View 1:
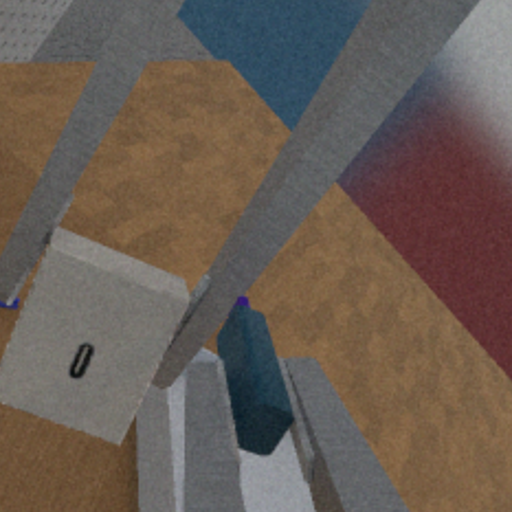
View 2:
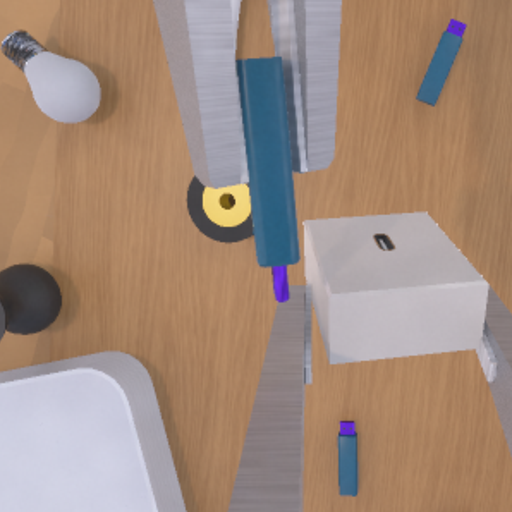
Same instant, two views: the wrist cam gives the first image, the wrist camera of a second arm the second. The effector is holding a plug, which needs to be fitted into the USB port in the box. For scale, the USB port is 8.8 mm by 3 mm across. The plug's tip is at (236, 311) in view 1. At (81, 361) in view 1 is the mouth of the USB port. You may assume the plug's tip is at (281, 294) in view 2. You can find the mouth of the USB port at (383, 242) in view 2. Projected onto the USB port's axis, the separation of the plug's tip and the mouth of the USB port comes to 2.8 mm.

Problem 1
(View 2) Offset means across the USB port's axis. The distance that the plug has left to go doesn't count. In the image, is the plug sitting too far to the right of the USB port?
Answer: No
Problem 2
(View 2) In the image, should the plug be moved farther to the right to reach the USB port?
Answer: Yes
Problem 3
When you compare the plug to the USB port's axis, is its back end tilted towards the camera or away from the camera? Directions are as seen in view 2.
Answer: Away
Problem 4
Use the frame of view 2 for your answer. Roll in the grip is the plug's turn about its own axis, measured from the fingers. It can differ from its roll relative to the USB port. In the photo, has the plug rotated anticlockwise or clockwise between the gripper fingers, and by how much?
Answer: It has rotated 26.5° clockwise between the fingers.
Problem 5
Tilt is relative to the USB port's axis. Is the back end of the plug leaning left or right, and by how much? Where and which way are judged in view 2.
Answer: Left, 3.8°
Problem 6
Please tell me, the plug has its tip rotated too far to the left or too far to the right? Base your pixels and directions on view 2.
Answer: Too far to the right.
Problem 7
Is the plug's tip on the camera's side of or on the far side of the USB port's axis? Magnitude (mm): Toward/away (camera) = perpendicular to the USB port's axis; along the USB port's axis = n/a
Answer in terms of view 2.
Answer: Camera's side, 29.0 mm
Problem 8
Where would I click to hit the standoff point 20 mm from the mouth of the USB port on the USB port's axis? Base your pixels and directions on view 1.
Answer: (76, 402)
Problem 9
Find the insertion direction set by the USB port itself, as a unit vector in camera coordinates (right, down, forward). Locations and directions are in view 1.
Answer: [-0.07, -0.36, 0.93]
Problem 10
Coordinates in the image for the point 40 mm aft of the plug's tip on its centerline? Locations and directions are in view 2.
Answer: (258, 64)
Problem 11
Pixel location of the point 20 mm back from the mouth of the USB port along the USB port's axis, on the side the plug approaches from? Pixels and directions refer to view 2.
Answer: (387, 157)
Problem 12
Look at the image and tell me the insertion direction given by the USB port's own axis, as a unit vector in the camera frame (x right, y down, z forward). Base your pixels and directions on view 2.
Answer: [0.01, 0.90, 0.43]
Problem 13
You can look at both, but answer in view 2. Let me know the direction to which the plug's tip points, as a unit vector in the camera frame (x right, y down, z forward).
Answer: [0.07, 0.95, 0.29]
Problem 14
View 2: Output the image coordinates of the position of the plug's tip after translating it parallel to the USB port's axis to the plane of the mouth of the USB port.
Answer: (282, 307)
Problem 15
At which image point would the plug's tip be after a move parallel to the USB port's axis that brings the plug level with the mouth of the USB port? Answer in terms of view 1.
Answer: (234, 306)
